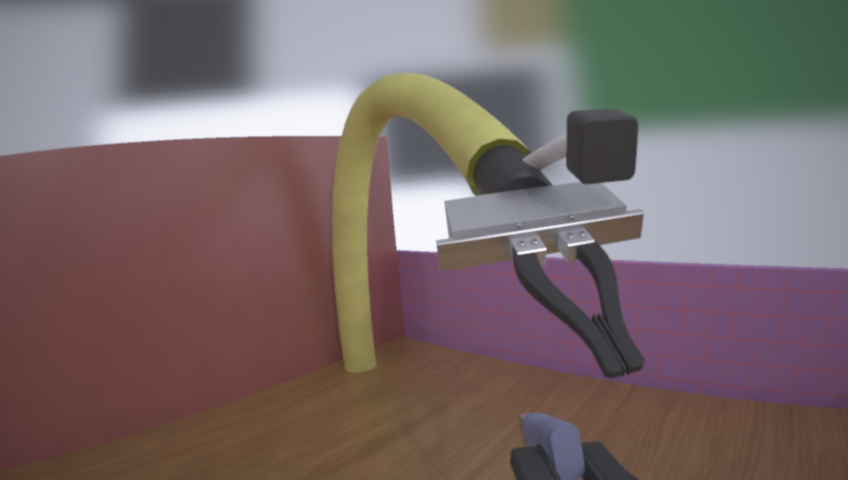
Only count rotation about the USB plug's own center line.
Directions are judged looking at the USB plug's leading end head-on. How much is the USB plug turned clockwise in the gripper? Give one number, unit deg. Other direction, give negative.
11.2

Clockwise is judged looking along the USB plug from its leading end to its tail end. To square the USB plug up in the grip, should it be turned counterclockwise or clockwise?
Counterclockwise
